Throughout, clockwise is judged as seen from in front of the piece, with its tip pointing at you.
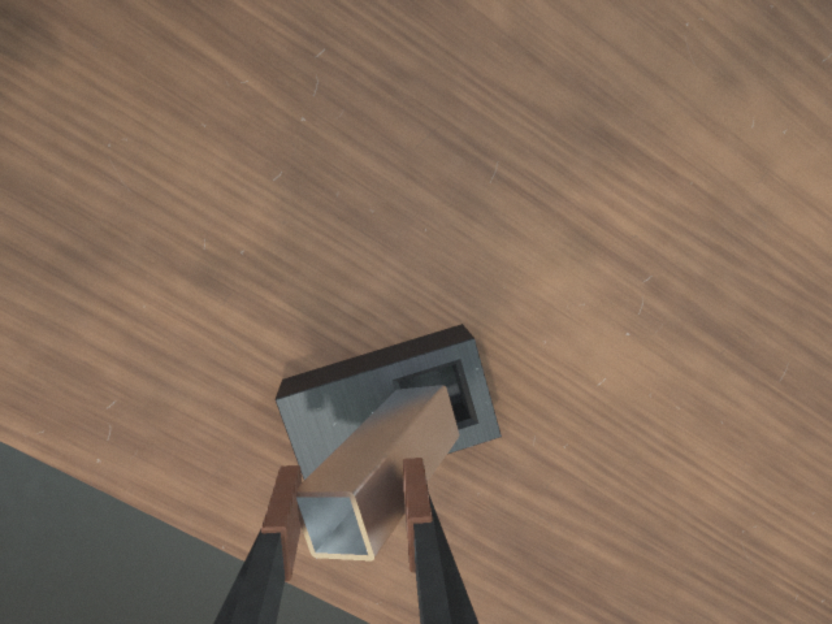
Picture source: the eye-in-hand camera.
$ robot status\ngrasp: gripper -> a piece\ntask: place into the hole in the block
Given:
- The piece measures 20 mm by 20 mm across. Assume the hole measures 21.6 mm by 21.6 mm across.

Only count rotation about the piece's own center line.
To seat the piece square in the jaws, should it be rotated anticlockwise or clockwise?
anticlockwise
